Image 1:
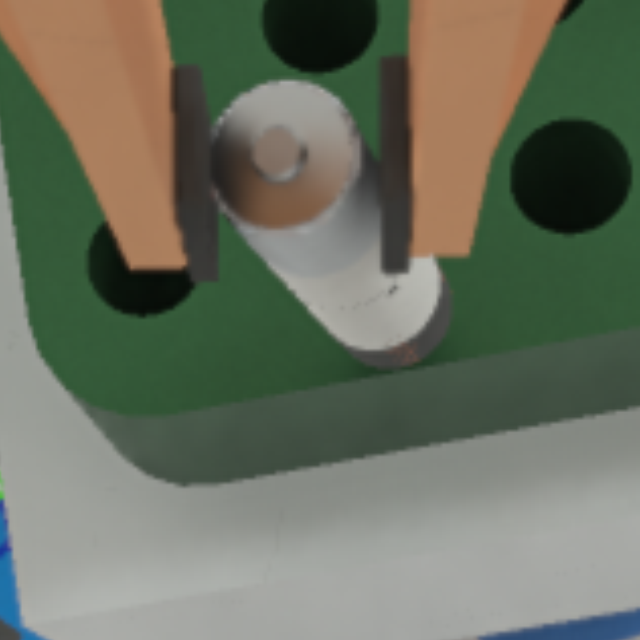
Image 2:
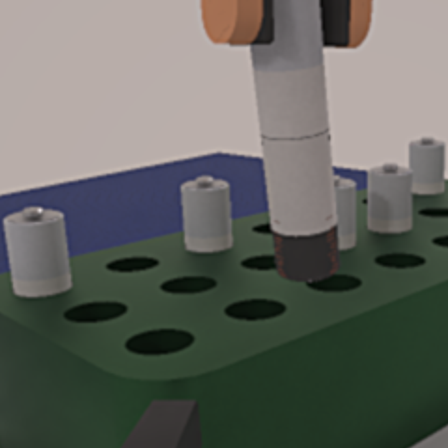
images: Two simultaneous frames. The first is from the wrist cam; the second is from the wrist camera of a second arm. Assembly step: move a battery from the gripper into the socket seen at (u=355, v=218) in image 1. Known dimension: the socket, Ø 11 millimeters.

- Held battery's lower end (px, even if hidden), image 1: (392, 309)
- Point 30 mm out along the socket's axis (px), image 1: (330, 91)
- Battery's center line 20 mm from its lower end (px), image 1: (349, 250)
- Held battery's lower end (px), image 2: (308, 269)
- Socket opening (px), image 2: (255, 309)
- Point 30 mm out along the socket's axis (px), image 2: (247, 138)
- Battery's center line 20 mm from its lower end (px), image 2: (297, 150)
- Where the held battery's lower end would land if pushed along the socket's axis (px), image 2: (310, 323)
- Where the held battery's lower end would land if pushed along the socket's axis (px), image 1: (397, 339)

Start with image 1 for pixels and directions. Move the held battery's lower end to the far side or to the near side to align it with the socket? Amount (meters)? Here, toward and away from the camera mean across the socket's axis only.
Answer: Far side, 0.012 m

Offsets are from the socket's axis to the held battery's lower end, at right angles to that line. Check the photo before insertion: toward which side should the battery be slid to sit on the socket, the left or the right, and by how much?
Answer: The left, 2 mm

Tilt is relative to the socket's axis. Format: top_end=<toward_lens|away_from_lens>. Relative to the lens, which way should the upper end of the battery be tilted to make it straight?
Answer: top_end=away_from_lens

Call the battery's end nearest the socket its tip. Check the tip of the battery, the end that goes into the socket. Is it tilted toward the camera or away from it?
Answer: Away from it

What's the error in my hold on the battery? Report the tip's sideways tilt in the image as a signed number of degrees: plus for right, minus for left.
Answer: 7°

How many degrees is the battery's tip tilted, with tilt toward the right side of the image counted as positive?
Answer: 7°
